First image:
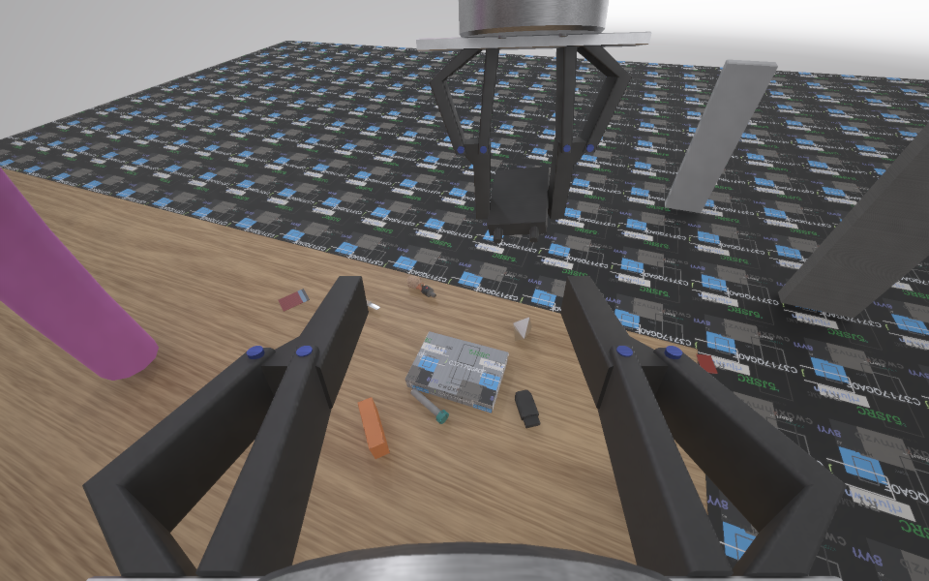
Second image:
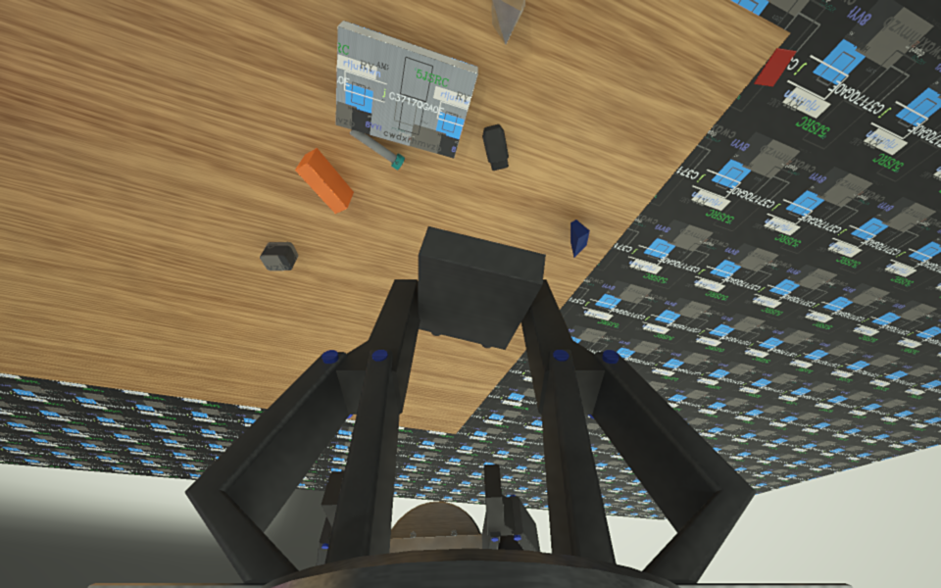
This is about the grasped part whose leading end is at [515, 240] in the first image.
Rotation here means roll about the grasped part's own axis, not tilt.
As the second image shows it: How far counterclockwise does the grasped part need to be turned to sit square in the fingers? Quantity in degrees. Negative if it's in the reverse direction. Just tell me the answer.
11

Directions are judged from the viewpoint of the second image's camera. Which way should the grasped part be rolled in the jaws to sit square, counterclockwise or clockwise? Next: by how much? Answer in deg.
Counterclockwise, 11°

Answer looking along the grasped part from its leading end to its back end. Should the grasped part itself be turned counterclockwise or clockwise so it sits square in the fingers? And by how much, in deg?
Clockwise, 11°

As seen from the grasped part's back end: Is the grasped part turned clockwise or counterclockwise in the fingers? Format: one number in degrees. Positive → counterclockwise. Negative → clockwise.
-11
